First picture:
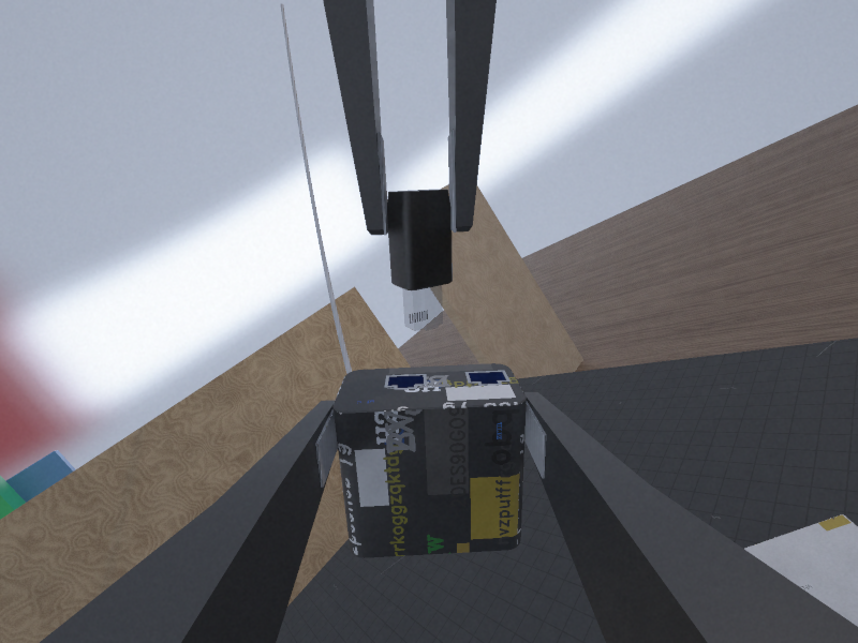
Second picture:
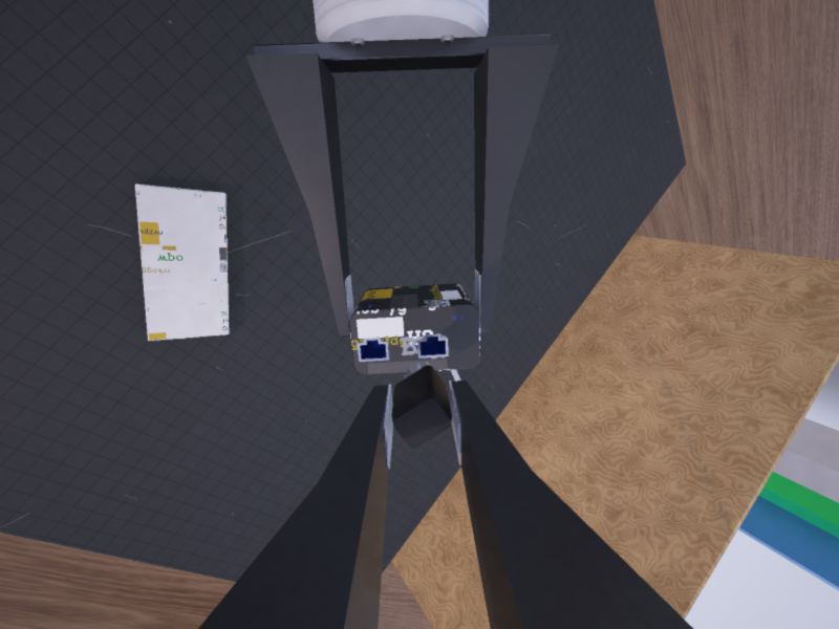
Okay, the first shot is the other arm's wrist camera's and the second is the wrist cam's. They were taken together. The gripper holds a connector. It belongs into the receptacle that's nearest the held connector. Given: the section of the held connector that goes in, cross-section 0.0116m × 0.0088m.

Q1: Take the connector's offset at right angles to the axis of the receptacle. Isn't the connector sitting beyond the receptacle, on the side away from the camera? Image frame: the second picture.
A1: Yes

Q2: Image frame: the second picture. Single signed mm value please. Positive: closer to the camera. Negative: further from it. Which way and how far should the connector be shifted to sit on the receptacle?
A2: 5

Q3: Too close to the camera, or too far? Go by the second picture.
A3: Too far.

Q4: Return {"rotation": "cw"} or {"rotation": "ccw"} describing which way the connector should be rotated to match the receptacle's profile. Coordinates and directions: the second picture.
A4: {"rotation": "cw"}

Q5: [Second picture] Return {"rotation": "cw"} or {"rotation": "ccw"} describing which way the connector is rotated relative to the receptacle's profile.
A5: {"rotation": "ccw"}

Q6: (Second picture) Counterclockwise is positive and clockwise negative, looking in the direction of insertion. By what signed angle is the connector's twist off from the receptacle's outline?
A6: +31°

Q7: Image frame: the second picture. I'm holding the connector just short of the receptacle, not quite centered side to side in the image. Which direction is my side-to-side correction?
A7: Rightward.

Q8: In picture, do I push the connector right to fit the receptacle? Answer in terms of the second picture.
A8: Yes

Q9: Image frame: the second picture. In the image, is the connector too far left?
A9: Yes

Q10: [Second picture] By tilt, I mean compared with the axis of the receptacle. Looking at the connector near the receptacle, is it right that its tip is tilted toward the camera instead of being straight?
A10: No

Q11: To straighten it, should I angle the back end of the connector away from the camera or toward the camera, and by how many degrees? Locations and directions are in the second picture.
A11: Away from the camera, 3 degrees

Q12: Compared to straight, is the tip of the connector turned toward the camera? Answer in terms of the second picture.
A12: No
